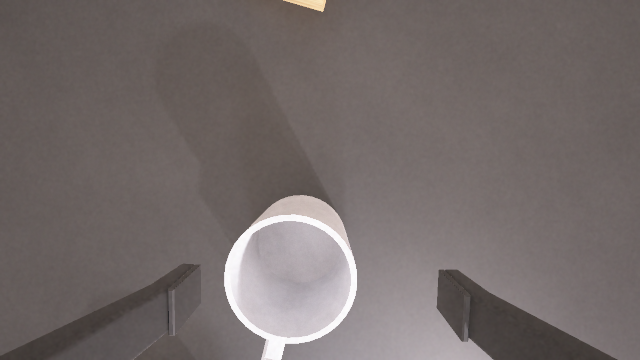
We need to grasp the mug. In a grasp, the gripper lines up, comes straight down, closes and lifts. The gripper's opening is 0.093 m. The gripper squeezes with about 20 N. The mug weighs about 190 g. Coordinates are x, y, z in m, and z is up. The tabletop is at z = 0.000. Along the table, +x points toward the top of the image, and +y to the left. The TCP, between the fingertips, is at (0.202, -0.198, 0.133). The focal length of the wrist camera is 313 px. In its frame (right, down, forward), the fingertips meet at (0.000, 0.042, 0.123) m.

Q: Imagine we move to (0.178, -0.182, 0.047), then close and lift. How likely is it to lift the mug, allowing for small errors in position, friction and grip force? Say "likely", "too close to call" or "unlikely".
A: likely
